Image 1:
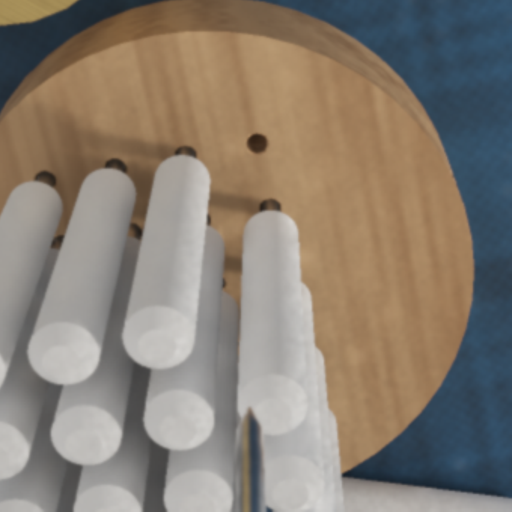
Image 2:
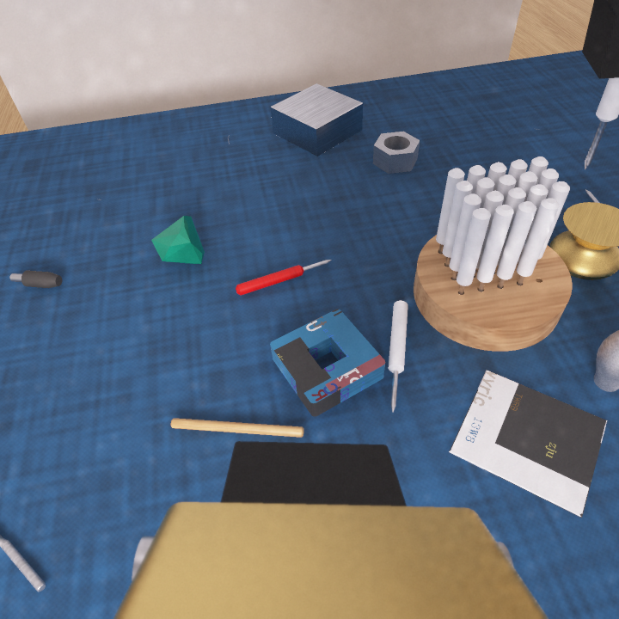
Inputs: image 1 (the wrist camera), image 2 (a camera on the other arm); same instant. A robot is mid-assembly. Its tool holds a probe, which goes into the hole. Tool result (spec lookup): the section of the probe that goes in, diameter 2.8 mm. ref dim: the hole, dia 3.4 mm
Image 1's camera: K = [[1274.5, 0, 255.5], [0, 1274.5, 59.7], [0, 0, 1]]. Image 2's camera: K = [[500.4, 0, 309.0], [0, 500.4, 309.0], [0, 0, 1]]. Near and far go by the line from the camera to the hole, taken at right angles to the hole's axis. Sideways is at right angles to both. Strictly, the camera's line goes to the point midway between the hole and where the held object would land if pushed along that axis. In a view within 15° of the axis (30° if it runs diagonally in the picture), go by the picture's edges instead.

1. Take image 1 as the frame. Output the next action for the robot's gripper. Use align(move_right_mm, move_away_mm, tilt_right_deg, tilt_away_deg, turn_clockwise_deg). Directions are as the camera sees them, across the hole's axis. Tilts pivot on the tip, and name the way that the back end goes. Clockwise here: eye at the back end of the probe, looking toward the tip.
align(0.4, -0.2, -1, -2, 0)
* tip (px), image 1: (249, 408)
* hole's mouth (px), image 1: (256, 144)
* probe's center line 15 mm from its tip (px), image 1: (250, 503)
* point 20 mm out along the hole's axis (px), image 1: (256, 196)
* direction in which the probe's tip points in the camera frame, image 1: [-0.01, -0.34, 0.94]
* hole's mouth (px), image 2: (539, 280)
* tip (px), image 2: (585, 169)
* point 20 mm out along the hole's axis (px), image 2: (549, 254)
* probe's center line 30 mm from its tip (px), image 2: (609, 108)
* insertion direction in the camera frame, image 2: [0.05, 0.66, 0.75]
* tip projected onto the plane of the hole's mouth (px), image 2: (538, 279)
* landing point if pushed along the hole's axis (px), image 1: (254, 145)
